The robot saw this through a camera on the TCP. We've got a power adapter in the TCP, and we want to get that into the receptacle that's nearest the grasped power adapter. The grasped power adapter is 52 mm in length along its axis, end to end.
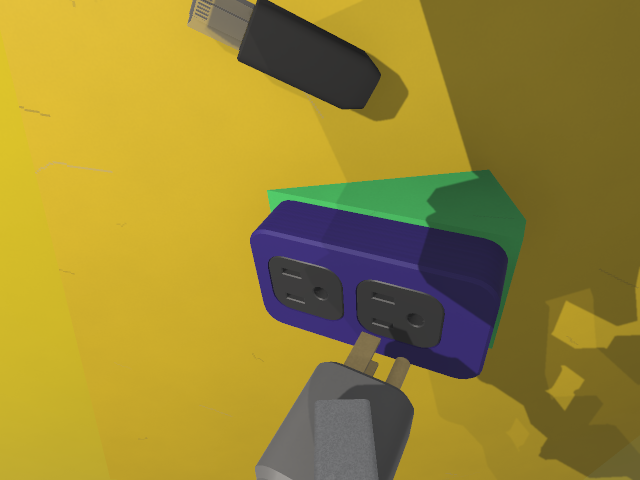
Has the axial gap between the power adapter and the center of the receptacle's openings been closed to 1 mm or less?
no

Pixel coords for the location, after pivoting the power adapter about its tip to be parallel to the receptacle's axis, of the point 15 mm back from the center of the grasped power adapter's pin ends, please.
[369, 393]

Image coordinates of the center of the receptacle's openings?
[397, 315]

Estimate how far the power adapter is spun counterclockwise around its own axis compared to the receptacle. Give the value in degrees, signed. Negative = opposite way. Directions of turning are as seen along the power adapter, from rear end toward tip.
-3

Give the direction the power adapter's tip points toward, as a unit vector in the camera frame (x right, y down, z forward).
[0.47, -0.57, 0.67]

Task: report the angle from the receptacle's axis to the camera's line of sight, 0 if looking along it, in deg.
50 degrees

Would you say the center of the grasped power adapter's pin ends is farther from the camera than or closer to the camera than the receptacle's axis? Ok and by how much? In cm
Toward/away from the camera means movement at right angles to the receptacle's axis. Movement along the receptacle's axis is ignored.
farther, 0.43 cm

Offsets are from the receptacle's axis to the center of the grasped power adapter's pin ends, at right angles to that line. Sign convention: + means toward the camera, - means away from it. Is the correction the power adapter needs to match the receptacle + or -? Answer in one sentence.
The correction is +.

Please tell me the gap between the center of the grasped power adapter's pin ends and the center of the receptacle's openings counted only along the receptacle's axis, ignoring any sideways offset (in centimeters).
1.30 cm

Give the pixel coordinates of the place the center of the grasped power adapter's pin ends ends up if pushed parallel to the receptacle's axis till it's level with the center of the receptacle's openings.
[397, 324]

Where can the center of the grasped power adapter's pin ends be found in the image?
[385, 354]

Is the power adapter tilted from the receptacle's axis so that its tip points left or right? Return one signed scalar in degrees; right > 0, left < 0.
+3

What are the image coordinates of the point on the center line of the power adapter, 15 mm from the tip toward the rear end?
[367, 392]

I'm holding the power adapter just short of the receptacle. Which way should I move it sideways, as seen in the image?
Left.
